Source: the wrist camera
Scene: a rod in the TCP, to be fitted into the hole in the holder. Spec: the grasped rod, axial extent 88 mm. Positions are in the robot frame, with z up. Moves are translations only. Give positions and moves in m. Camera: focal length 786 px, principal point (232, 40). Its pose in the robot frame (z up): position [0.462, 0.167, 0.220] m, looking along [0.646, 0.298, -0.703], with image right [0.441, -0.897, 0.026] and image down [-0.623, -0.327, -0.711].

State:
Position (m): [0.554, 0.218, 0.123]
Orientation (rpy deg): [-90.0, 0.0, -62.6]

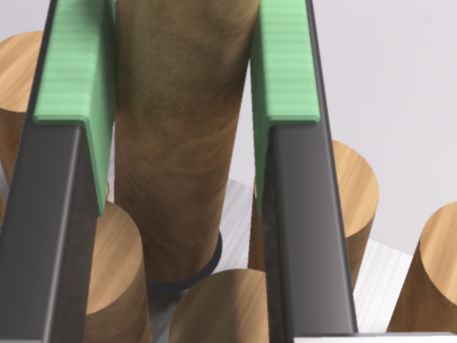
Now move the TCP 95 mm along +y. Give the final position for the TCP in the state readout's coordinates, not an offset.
[0.554, 0.313, 0.123]
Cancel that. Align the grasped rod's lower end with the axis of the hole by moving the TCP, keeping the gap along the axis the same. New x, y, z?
[0.558, 0.219, 0.123]
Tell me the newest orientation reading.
[-90.0, 0.0, -62.6]
